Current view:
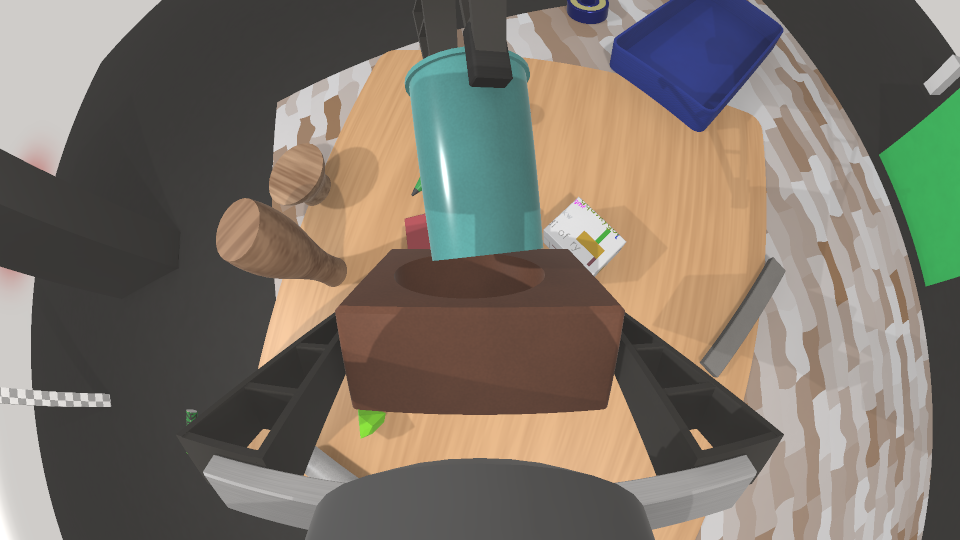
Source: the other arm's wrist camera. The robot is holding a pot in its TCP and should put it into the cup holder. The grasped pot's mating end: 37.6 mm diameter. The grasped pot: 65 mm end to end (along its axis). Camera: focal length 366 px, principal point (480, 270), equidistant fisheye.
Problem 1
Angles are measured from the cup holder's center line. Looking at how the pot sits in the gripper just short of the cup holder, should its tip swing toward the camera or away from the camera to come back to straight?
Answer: Its tip should swing 14° away from the camera.
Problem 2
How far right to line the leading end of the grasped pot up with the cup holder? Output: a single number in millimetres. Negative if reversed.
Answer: -6.2
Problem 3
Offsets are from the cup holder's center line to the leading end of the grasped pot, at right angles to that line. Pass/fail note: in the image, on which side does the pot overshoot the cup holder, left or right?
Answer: Right
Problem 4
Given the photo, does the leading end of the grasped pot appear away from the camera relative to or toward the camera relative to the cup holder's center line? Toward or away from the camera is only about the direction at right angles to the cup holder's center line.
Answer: away
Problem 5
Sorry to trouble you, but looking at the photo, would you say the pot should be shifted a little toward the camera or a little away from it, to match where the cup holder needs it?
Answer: toward
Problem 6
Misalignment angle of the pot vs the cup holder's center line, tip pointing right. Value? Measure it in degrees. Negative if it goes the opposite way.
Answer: 6
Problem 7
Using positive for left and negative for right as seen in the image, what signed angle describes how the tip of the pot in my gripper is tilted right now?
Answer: -6°
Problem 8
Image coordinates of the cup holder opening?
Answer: (469, 271)
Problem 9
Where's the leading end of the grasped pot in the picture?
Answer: (487, 254)
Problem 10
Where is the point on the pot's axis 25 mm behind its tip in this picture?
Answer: (479, 181)
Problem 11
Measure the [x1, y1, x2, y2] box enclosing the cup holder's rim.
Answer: [394, 252, 544, 298]
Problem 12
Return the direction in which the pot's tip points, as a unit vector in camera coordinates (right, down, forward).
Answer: [0.11, 0.99, 0.05]
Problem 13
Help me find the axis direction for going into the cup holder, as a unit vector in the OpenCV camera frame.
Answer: [0.00, 0.96, 0.29]
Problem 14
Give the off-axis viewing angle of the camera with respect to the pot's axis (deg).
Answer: 90°
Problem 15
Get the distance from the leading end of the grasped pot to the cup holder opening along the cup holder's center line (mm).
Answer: 5.2 mm
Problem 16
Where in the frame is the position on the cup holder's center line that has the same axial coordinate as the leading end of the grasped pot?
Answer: (469, 256)
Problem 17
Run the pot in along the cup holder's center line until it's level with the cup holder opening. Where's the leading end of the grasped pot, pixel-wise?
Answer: (487, 269)
